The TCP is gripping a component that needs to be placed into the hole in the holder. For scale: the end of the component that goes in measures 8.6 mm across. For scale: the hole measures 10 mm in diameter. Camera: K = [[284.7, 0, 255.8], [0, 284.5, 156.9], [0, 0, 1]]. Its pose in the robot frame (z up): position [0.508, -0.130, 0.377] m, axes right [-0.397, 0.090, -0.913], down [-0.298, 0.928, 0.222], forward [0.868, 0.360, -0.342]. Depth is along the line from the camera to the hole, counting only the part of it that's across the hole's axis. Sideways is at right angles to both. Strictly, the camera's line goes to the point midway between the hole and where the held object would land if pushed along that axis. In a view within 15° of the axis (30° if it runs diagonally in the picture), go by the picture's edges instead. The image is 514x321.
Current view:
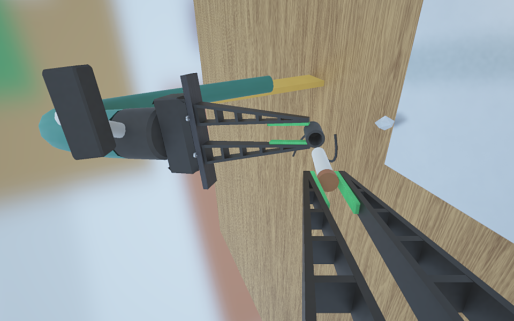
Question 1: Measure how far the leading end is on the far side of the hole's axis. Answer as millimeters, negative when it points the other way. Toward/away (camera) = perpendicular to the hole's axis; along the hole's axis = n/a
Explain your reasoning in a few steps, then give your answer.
Leading end at (318, 153), hole at (315, 139)
Gap along the axis ≈ 24.5 mm
Pushed straight in, it lands at (314, 141)
Its miss has a component of 1.8 px to the far side
Scale that way ≈ 1.29 px/mm
Offset = 1.8 / 1.29 = 1.4 mm
Final answer: +1.4
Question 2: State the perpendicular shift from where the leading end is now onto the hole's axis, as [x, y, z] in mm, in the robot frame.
[-0.3, -1.6, -0.6]
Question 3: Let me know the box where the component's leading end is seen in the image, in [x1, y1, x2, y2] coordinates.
[312, 147, 324, 158]
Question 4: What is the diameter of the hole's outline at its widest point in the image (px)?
14
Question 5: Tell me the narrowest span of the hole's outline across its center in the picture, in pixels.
13
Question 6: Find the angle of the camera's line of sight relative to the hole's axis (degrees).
19
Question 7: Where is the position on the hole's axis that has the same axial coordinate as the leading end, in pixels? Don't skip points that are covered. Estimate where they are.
(319, 150)
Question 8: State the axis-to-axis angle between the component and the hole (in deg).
3
